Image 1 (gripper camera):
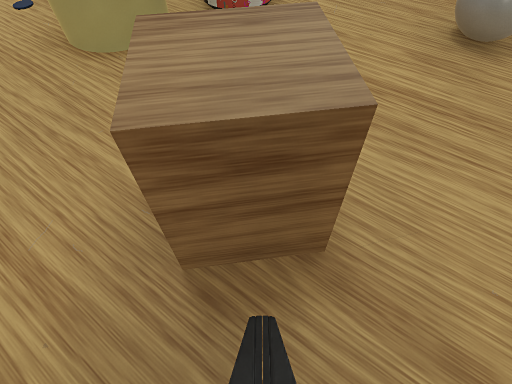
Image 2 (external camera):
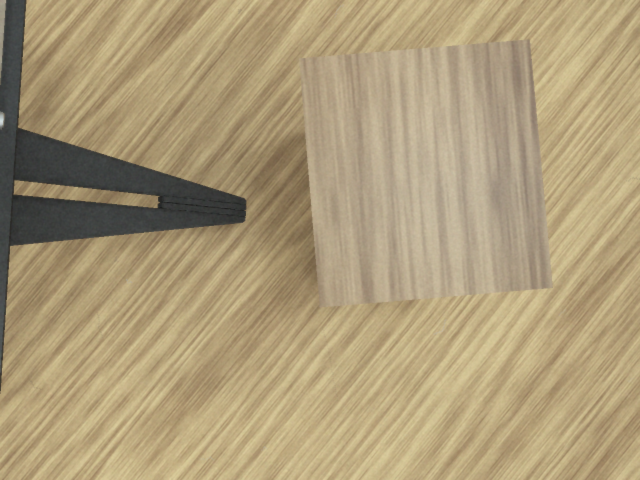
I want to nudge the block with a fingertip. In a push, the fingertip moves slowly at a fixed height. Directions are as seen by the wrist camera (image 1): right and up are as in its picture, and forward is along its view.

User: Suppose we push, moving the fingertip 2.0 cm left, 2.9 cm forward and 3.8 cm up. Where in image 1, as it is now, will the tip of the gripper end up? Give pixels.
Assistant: (219, 218)

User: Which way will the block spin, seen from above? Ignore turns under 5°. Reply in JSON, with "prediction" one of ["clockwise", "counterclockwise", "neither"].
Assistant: {"prediction": "clockwise"}
